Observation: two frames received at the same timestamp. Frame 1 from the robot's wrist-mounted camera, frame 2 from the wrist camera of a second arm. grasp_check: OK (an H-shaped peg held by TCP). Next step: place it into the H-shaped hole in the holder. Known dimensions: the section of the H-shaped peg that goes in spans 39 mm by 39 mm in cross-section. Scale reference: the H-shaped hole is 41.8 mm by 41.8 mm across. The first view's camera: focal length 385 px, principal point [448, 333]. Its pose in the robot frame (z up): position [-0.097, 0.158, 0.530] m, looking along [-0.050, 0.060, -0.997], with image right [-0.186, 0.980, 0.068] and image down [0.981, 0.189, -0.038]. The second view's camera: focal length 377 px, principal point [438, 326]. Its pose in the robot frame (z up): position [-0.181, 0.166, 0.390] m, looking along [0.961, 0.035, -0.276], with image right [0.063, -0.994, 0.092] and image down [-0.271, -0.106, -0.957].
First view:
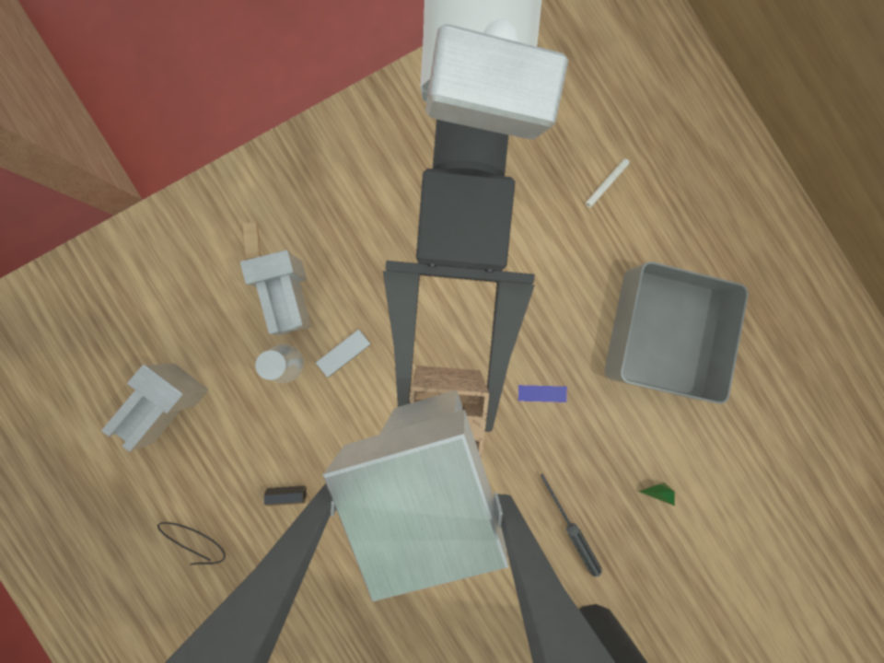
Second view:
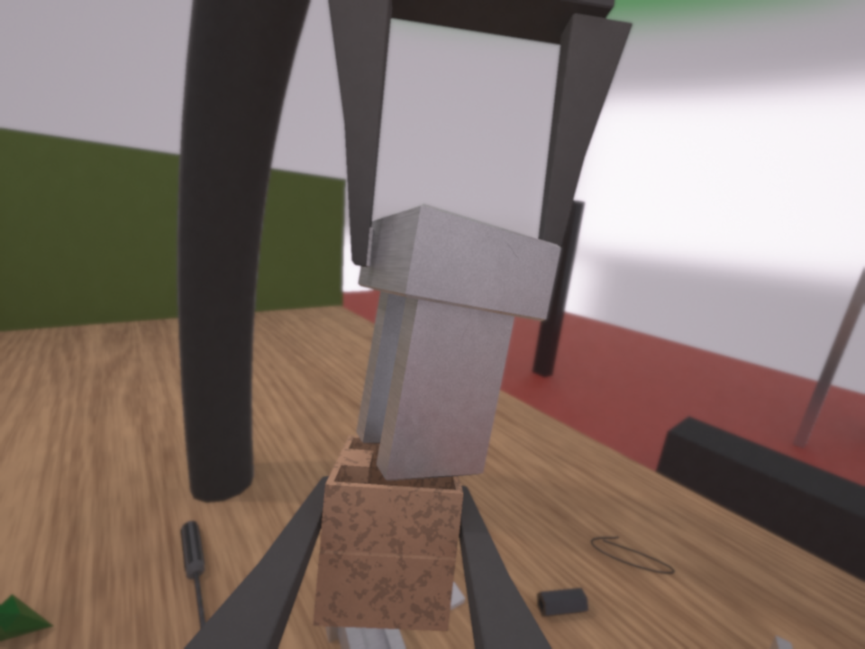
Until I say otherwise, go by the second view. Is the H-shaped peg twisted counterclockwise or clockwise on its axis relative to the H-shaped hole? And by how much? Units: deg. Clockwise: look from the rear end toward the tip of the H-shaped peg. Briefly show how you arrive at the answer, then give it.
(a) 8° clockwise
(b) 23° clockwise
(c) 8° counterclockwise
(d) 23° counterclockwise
Across its tip, its midline runs from [371, 455] to [454, 453]
Matched to the H-shaped hole, that would run from [370, 447] to [460, 461]
So it's rolled about 23° counterclockwise
=> d
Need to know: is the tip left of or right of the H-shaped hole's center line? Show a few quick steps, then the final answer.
Tip at [415, 454], H-shaped hole at [398, 460]
Gap along the axis ≈ 2.7 mm
Pushed straight in, it lands at [414, 461]
Its miss has a component of 16.8 px right
Scale that way ≈ 2.51 px/mm
Offset = 16.8 / 2.51 = 6.7 mm
=> Right
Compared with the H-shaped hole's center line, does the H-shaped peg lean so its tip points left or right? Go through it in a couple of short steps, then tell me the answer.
Tip at [415, 454]
50 mm back along its center line: [438, 331]
If it were straight, that would be at [428, 330]
The difference has a component of 10.1 px right
At about 2.56 px/mm, that's 10.1 / 2.56 = 3.9 mm
Its rear end leans asin(3.9 / 50) = 4° that way, so its tip points left
=> Left
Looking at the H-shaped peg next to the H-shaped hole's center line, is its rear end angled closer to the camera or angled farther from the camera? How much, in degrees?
Closer, 1°
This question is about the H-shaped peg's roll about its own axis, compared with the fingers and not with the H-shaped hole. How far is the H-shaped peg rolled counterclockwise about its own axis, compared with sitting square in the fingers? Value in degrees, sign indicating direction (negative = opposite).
23
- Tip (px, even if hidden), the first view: [435, 428]
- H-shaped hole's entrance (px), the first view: [446, 426]
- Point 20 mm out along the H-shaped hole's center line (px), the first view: [447, 441]
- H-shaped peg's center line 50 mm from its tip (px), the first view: [426, 470]
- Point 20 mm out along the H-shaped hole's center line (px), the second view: [403, 410]
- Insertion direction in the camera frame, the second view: [-0.10, 0.99, 0.06]
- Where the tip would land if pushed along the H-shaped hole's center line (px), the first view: [435, 426]
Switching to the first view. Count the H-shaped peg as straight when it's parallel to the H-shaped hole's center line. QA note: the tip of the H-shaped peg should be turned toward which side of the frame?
Left
